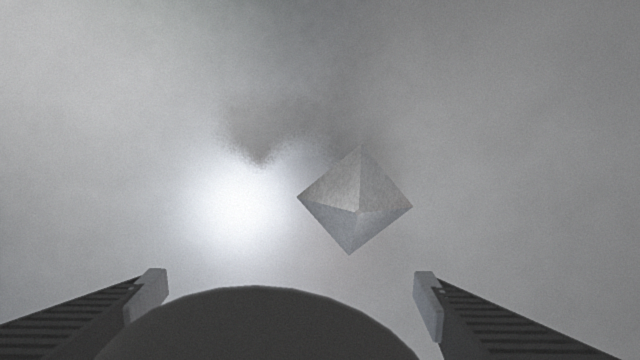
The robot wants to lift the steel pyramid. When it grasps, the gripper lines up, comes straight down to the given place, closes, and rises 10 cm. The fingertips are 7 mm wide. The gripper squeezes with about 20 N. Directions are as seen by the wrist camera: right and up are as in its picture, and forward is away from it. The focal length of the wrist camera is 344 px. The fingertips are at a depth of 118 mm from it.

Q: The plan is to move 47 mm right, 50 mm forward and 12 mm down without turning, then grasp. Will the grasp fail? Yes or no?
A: Yes

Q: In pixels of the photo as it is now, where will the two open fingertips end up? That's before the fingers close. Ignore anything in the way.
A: [309, 276] and [481, 278]

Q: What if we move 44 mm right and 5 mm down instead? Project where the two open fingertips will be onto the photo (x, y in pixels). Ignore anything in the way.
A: [297, 295] and [542, 297]

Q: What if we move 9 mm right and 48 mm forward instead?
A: [230, 252] and [404, 254]

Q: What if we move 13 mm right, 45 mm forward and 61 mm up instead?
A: [237, 124] and [413, 126]
